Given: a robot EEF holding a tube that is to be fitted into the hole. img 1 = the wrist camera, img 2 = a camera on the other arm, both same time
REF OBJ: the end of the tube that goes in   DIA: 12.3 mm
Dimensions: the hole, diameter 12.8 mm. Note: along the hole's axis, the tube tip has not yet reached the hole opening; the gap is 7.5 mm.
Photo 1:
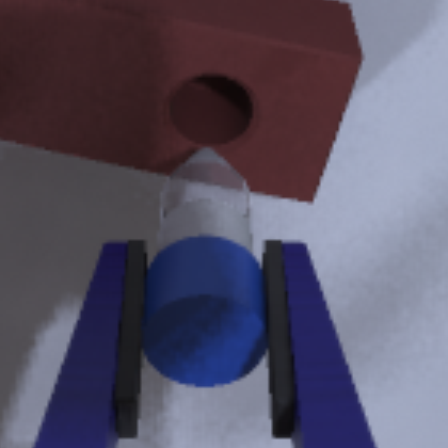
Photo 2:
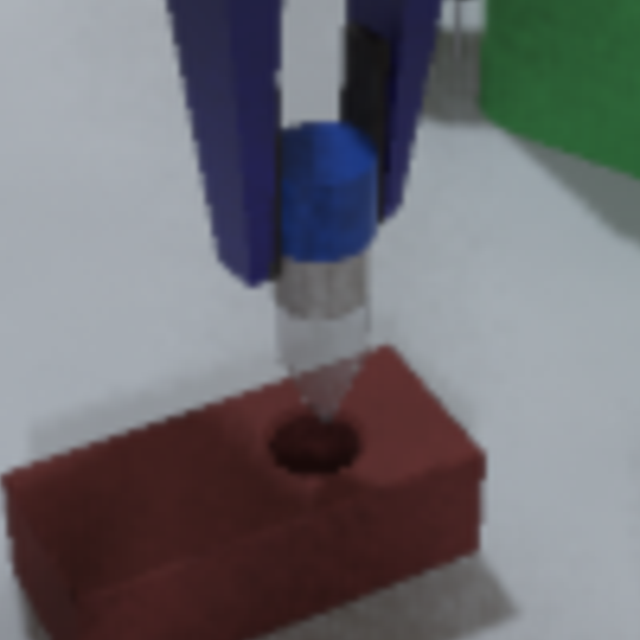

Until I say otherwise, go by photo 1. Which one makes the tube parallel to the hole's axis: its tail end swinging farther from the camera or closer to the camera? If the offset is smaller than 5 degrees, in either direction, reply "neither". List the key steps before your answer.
Leading end at [206, 156]
30 mm back along its center line: [205, 281]
If it were straight, that would be at [205, 286]
The difference has a component of 4.8 px closer to the camera
At about 5.98 px/mm, that's 4.8 / 5.98 = 0.8 mm
Its tail end leans asin(0.8 / 30) = 2° that way, so its leading end points farther from the camera
Final answer: neither
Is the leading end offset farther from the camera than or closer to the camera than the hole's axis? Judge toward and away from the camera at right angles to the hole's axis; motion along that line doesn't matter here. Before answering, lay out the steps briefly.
Photo 1: leading end at [206, 156], hole at [211, 114]
Photo 2: leading end at [323, 411], hole at [315, 439]
Let g be the gap along the axis, d the offset away from photo 1's camera, and s the offset to the right in photo 1
s ≈ -0.8 mm
In photo 1 it looks 6.2 mm out along the axis: 0.52 g + 0.85 d = 6.2
In photo 2 it looks 3.9 mm out along the axis: 0.74 g - 0.51 d + 0.44 s = 3.9
Solving: g = 7.6 mm, d = 2.7 mm
Final answer: farther
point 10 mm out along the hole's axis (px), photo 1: [211, 150]
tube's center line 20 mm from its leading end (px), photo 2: [320, 293]
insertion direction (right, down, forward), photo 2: [-0.04, 0.80, 0.60]
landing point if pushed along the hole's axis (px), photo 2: [323, 452]
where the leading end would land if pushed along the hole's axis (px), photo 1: [206, 129]
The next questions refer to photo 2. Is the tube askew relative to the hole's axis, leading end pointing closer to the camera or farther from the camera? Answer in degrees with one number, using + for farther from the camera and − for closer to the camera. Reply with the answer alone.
-1
